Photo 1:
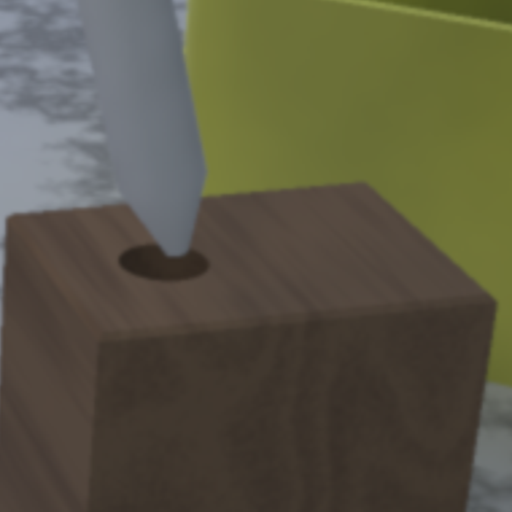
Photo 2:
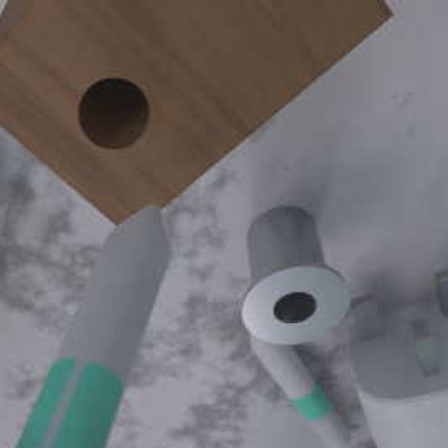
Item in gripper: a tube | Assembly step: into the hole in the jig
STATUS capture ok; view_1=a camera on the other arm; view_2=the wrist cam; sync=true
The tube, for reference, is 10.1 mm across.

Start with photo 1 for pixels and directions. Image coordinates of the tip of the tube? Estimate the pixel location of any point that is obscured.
(177, 251)
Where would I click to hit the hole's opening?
(163, 262)
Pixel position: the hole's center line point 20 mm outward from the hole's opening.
(176, 107)
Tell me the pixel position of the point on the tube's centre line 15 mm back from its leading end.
(152, 132)
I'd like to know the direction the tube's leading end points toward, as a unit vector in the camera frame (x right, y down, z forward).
[0.27, 0.86, 0.43]
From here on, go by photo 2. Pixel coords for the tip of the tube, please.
(153, 210)
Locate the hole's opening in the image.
(113, 115)
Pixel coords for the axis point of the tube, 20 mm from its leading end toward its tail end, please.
(118, 300)
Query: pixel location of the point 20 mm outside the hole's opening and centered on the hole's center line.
(104, 184)
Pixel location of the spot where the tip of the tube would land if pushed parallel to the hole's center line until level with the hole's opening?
(154, 185)
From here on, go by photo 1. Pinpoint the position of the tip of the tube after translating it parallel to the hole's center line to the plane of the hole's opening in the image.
(172, 310)
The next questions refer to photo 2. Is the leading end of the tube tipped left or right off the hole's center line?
Right
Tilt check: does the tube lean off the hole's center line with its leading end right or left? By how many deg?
13 degrees right
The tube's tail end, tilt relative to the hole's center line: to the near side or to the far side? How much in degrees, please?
8 degrees to the far side
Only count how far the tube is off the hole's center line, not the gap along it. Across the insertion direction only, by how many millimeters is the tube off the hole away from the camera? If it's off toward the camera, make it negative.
+11.4 mm
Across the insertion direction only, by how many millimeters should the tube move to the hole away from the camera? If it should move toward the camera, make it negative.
-11.4 mm
